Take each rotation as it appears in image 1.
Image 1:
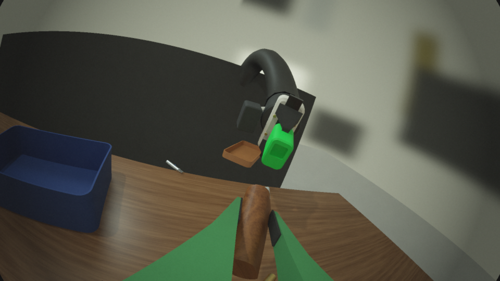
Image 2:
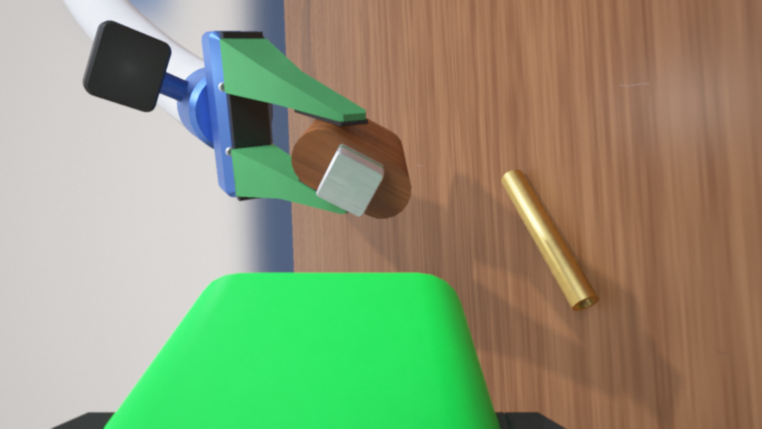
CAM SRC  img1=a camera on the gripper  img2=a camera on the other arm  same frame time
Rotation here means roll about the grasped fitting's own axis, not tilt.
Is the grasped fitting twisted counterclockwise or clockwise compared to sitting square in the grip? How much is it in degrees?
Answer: Counterclockwise, 28°
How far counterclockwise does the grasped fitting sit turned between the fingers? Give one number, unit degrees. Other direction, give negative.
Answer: 28
